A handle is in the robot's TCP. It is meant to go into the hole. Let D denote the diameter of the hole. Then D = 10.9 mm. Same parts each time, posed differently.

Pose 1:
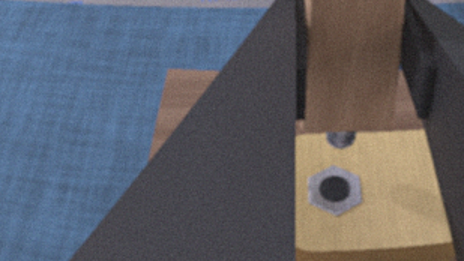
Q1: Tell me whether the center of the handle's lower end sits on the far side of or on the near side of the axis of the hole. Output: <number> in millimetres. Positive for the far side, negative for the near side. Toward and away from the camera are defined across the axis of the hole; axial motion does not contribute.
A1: 10
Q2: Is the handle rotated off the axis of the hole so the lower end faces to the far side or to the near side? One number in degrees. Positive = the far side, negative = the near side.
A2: 0
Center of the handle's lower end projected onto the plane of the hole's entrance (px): (336, 163)

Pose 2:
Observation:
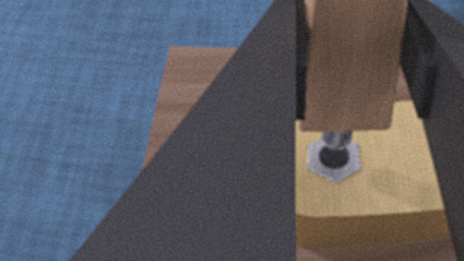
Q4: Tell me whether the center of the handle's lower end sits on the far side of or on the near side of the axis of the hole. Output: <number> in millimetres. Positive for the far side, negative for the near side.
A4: 0
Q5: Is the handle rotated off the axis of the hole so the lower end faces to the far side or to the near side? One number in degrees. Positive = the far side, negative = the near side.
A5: 0
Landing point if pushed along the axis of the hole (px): (334, 156)
